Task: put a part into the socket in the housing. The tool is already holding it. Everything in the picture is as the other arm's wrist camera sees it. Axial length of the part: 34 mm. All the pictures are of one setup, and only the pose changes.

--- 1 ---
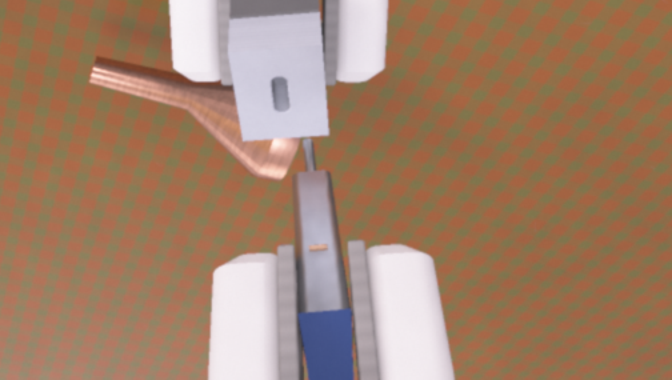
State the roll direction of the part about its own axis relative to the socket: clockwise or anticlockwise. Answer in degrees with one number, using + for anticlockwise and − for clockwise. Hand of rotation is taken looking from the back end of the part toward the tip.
0
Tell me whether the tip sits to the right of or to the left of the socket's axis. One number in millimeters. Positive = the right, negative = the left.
2.9
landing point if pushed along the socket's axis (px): [305, 101]

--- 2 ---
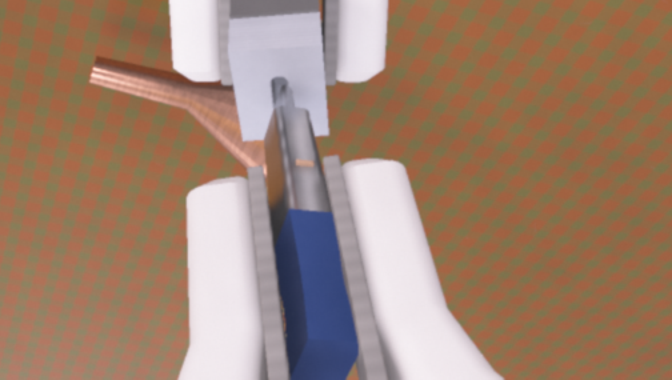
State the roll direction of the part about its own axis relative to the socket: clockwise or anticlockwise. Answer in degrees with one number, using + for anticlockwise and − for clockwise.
-19
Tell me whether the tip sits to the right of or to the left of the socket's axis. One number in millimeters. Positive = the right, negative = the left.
0.1
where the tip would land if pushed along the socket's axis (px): [281, 96]

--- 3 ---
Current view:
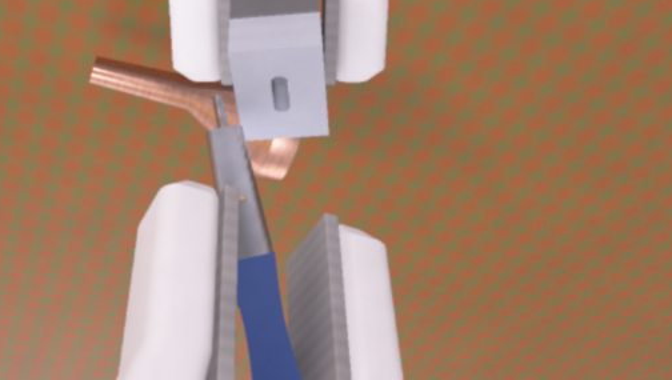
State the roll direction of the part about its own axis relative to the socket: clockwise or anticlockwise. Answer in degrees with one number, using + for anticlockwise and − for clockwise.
-1
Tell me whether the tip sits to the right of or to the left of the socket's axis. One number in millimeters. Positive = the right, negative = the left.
-7.1
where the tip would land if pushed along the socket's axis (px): [218, 100]

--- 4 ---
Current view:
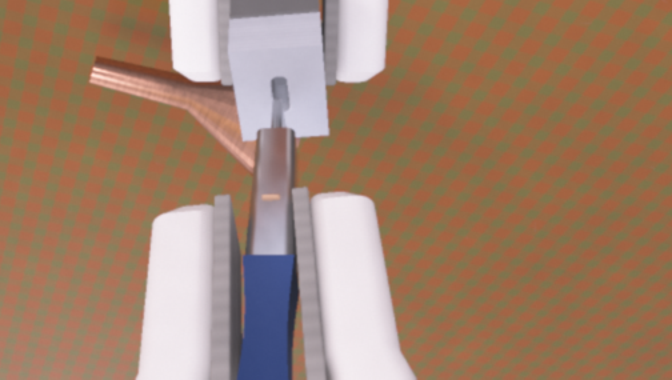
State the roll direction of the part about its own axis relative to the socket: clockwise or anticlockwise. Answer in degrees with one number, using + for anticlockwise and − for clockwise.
0
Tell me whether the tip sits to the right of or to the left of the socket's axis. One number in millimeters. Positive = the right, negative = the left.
-0.2
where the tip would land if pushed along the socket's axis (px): [278, 95]

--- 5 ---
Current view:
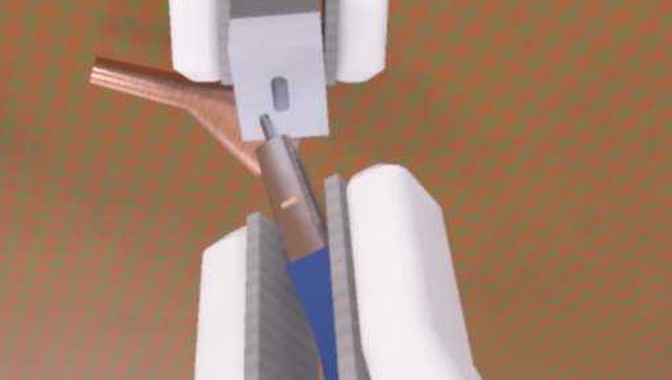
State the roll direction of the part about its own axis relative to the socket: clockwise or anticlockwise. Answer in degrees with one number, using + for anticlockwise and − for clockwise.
17
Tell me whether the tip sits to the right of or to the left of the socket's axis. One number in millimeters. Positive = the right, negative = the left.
-1.3
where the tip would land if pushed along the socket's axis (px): [269, 101]

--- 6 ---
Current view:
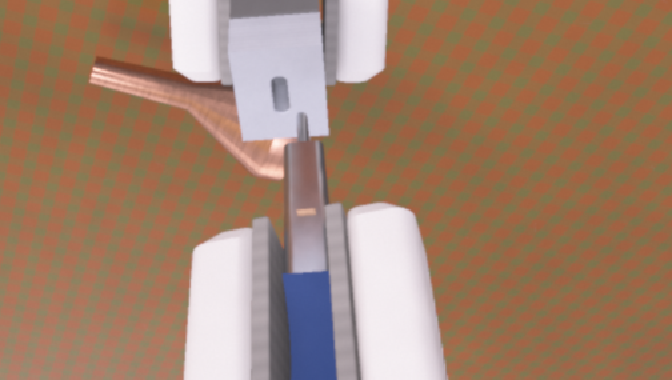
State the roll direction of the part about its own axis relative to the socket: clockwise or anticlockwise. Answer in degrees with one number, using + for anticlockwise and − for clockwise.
0
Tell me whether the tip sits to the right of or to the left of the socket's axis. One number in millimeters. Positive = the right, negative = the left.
2.3
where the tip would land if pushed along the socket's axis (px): [300, 84]

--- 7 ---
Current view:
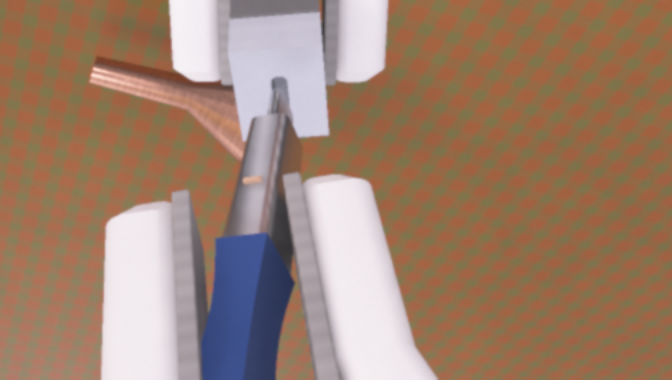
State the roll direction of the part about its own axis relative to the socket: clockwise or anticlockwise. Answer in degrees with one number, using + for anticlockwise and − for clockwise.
14
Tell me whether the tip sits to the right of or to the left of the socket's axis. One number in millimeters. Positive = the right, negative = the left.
0.2
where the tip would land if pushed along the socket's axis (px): [281, 69]

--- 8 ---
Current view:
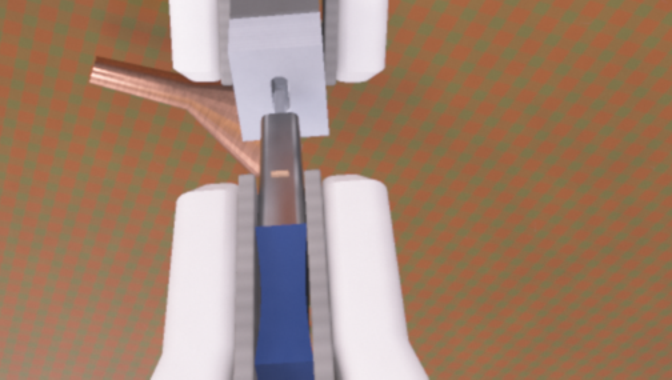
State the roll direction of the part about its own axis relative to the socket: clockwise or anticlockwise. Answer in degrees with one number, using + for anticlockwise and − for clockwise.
0
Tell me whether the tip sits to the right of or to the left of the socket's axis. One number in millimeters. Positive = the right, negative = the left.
0.0
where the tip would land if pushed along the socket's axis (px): [280, 95]
